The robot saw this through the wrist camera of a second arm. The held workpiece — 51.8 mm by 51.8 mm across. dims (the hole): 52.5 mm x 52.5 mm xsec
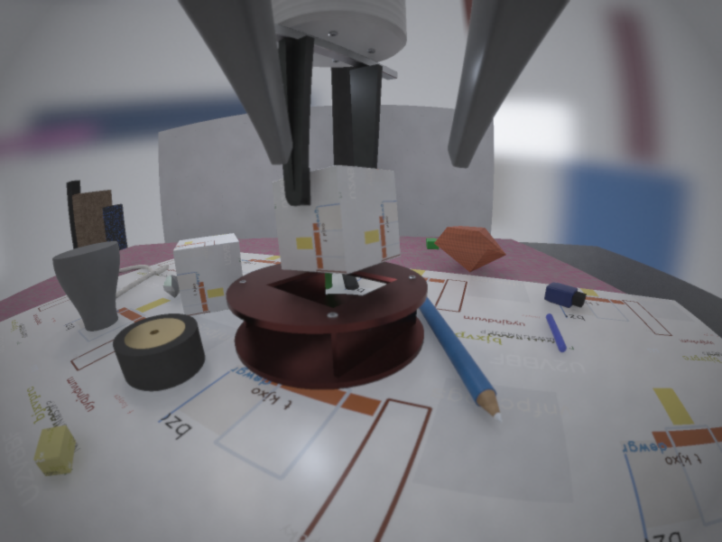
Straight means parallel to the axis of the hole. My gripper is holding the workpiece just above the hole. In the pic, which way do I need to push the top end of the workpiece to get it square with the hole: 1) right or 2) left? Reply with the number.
1
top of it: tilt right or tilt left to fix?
right
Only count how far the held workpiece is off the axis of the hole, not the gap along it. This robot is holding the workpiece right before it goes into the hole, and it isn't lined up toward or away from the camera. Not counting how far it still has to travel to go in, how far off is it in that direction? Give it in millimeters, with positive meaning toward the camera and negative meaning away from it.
-6 mm
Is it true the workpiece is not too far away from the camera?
No
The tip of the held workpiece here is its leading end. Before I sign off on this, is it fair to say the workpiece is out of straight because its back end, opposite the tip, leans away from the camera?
Yes
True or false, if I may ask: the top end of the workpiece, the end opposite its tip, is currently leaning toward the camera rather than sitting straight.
False
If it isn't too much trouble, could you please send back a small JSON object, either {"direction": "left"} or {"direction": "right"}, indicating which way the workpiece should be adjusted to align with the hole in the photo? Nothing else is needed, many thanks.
{"direction": "left"}
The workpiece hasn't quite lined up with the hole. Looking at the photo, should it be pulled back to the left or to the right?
It should be pulled back to the left.
